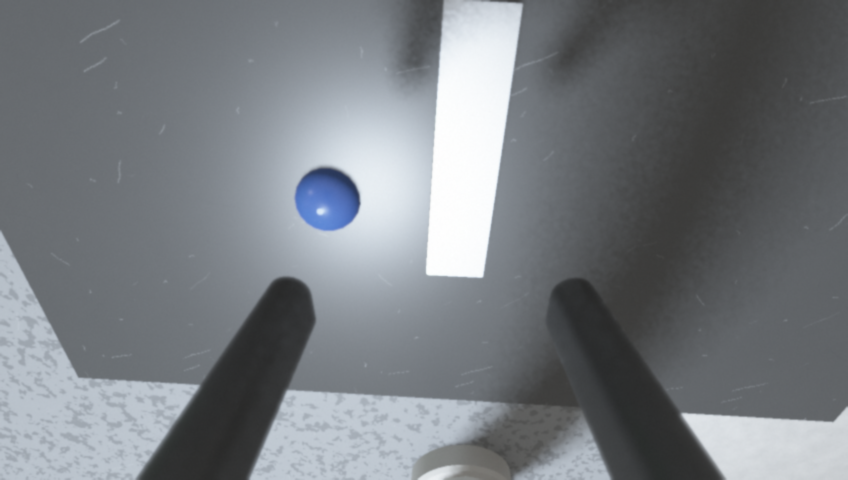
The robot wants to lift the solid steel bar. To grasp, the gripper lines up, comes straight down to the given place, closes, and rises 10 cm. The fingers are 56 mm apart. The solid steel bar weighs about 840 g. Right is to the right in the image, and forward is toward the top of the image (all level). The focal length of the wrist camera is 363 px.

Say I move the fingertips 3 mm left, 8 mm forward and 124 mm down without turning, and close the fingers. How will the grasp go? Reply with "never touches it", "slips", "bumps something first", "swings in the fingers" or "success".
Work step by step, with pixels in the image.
Open fingertips: [372, 148] and [476, 147]
Their height above the table: 1 mm
Way in: a finger hits the solid steel bar at [498, 145].
Answer: bumps something first

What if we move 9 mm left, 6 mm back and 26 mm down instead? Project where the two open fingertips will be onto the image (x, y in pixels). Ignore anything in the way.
[310, 268] and [489, 269]

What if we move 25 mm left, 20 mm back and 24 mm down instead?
[267, 306] and [438, 307]

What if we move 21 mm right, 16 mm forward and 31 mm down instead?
[407, 197] and [597, 197]

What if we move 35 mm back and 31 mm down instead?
[352, 328] and [507, 330]

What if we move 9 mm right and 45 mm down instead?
[375, 225] and [535, 226]

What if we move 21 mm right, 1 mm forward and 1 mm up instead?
[398, 301] and [636, 303]

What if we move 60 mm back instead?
[341, 456] and [517, 458]
